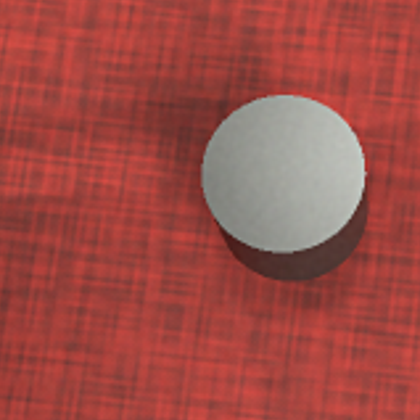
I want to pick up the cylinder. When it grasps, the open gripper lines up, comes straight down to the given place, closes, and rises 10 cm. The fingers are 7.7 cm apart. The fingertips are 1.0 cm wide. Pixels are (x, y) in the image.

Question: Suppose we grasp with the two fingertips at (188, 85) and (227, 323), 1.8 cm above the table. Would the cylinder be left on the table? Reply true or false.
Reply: true
